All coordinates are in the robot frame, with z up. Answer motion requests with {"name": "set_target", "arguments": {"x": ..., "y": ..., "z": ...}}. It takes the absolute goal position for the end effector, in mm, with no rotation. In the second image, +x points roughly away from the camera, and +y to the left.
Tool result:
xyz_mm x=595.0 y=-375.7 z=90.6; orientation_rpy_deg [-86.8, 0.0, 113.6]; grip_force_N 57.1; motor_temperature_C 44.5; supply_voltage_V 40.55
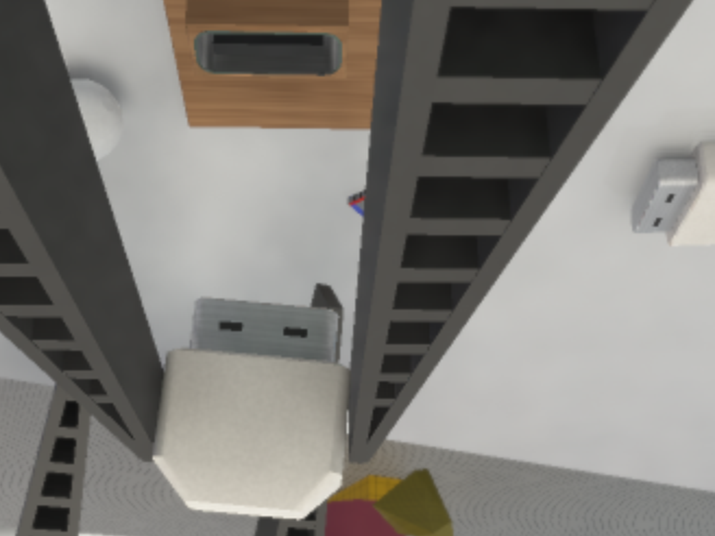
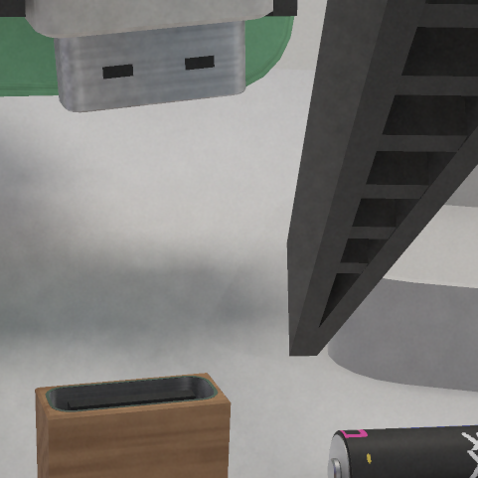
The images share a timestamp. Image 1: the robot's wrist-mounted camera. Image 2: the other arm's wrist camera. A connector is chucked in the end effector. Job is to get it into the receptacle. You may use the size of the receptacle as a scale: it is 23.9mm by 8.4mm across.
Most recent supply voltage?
40.55 V
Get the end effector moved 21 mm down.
{"name": "set_target", "arguments": {"x": 595.0, "y": -375.7, "z": 69.6}}
